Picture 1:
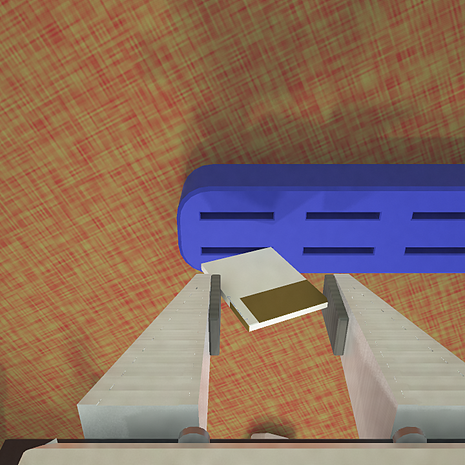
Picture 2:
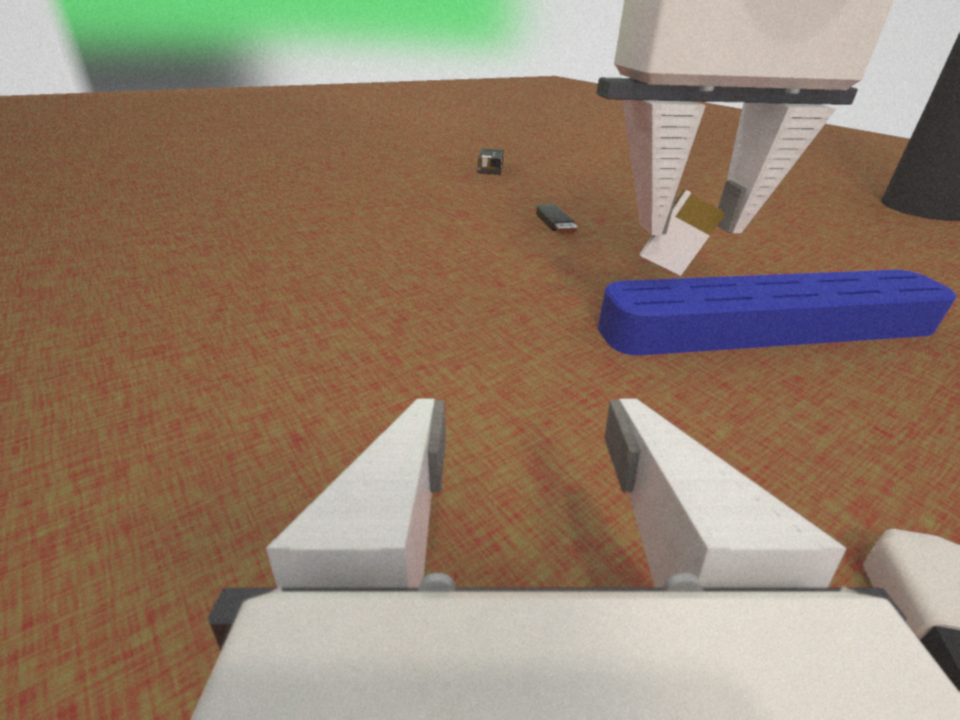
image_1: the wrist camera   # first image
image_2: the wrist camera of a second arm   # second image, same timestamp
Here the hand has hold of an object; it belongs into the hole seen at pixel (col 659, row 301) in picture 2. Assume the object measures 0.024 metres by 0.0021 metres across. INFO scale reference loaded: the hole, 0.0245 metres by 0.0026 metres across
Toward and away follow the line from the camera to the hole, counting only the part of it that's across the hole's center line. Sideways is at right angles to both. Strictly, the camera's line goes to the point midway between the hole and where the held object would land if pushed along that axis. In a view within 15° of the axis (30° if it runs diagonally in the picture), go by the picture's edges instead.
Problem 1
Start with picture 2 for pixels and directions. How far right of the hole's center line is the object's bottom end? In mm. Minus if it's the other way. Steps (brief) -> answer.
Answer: Leading end at (660, 265), hole at (659, 301)
Gap along the axis ≈ 15.0 mm
Pushed straight in, it lands at (652, 295)
Its miss has a component of 8.1 px left
Scale that way ≈ 2.26 px/mm
Offset = 8.1 / 2.26 = 3.6 mm
Final answer: -3.6

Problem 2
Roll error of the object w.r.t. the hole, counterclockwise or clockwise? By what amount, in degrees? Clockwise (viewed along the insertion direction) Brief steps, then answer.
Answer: Across its leading end, its midline runs from (640, 255) to (679, 274)
Matched to the hole, that would run from (640, 255) to (679, 274)
So it's rolled about 0°
Final answer: 0 degrees

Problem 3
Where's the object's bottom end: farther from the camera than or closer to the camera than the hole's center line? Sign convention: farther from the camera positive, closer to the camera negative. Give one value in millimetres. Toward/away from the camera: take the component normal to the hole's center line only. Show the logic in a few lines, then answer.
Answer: Picture 2: leading end at (660, 265), hole at (659, 301)
Picture 1: leading end at (236, 257), hole at (236, 251)
Let g be the gap along the axis, d the offset away from picture 2's camera, and s the offset to the right in picture 2
s ≈ -3.6 mm
In picture 2 it looks 15.9 mm out along the axis: 0.9 g + 0.43 d = 15.9
In picture 1 it looks 2.0 mm out along the axis: 0.51 g - 0.72 d + 0.47 s = 2.0
Solving: g = 15.0 mm, d = 5.5 mm
Final answer: 5.5

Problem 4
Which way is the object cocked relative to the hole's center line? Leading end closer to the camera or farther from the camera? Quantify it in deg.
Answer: closer, 14 degrees

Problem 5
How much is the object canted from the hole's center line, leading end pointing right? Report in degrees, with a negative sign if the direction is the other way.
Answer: -21
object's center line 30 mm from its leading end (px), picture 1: (286, 311)
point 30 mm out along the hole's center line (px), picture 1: (237, 304)
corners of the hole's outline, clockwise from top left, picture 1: (201, 247), (272, 247), (271, 254), (201, 254)
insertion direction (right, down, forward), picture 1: [0.00, -0.47, 0.88]
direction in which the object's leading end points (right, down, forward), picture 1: [-0.42, -0.42, 0.80]
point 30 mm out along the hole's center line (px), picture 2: (675, 239)
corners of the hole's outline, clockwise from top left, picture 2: (632, 301), (682, 299), (685, 302), (635, 304)
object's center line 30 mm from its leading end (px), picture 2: (702, 205)
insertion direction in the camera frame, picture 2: [-0.04, 0.83, 0.56]
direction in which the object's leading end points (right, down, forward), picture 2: [-0.45, 0.78, 0.42]
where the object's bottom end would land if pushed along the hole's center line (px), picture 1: (236, 234)
